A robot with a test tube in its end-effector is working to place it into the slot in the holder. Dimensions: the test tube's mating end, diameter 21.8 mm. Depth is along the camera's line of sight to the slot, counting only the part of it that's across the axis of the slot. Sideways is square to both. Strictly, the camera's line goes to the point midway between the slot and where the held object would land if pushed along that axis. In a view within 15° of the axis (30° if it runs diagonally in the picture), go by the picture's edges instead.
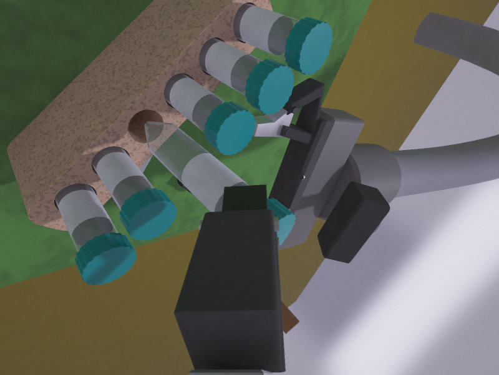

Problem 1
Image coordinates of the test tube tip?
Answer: [148, 125]
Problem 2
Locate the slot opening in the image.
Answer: [146, 126]
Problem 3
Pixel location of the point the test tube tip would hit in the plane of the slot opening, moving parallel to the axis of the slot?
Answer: [142, 119]
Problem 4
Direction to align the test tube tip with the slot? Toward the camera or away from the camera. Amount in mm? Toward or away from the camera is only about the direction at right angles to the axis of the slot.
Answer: 6 mm away
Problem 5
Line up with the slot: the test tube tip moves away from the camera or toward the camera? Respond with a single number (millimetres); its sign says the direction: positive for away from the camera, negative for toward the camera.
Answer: +6
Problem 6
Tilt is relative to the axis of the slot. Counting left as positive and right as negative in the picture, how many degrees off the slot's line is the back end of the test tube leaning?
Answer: -2°
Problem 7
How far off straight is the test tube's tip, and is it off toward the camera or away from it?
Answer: 3°, toward the camera
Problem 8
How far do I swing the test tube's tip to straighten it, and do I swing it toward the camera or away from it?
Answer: 3°, away from the camera
